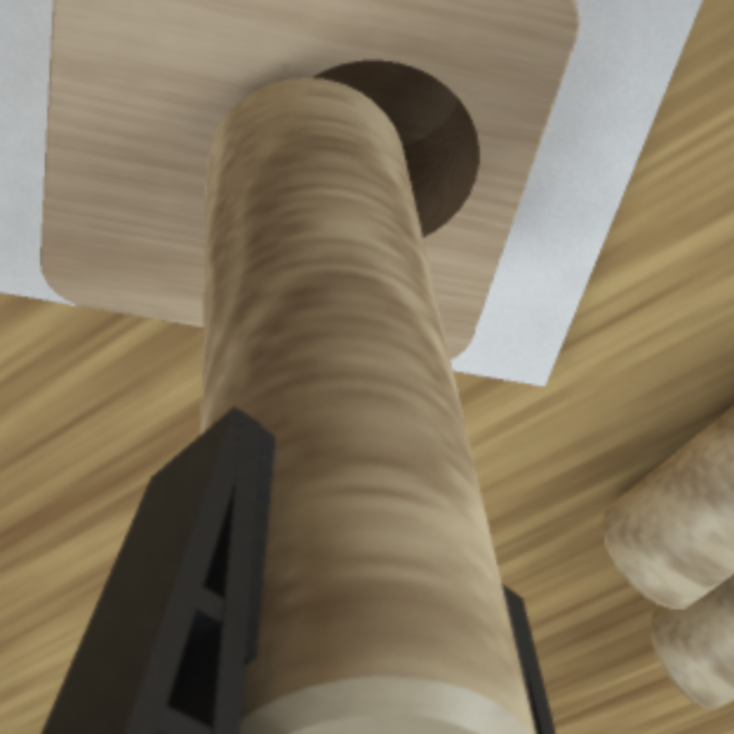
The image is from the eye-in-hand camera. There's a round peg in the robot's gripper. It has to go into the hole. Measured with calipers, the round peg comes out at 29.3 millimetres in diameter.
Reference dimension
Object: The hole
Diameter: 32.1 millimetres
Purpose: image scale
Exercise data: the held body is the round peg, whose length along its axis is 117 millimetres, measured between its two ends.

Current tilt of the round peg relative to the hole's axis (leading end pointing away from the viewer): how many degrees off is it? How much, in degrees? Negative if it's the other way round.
+5.2
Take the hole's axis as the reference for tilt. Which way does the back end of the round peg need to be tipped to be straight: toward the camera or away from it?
The back end needs to be tipped away from the camera.
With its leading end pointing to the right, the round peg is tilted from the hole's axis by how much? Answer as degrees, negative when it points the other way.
-4.5
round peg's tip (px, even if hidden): (306, 168)
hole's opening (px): (373, 159)
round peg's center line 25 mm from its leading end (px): (314, 252)
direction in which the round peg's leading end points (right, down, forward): [-0.09, -0.65, 0.75]
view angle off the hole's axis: 30.9°
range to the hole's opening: 20.8 cm
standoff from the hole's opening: 0.35 cm
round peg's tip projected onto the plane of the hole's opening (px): (306, 155)
